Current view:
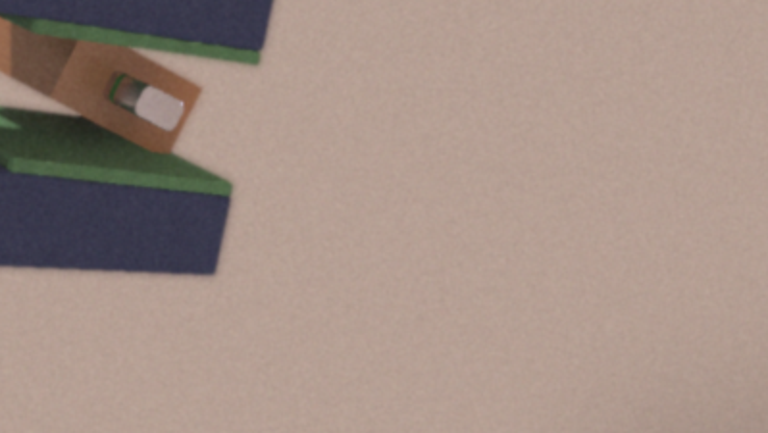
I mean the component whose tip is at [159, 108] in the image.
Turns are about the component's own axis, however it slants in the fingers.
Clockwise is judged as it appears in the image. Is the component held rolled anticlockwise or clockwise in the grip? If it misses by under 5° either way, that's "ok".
Clockwise

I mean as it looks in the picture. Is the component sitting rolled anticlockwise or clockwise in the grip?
Clockwise
